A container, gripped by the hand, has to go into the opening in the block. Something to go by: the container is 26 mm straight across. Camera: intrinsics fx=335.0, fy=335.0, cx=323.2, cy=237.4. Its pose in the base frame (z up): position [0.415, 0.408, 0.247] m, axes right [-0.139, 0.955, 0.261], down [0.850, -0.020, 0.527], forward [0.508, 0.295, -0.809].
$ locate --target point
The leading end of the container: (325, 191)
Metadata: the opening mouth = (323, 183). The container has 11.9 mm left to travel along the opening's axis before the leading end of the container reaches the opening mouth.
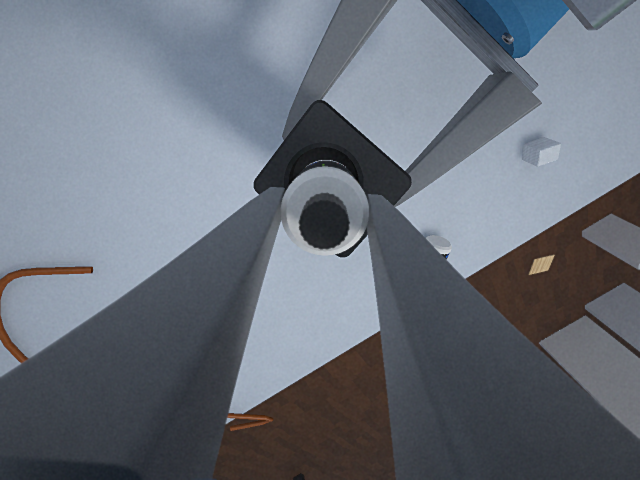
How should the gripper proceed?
It's lined up and straight, so push it straight in.

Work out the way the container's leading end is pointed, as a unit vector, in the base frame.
[0.25, 0.30, -0.92]

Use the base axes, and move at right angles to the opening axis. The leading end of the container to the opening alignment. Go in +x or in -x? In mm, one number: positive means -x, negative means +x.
1.4

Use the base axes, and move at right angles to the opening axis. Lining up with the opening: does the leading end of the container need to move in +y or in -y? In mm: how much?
-y, 1.2 mm

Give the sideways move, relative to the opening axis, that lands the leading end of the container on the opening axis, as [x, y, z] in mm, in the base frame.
[-1.4, -1.2, -0.8]

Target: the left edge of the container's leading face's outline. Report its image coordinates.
(299, 191)

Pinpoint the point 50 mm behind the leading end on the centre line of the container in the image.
(324, 218)

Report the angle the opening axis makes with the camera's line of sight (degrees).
7°

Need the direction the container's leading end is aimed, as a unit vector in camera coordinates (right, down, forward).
[0.01, -0.28, 0.96]

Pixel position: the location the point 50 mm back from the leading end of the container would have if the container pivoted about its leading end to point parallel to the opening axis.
(324, 219)

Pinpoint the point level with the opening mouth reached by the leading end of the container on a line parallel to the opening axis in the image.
(326, 187)
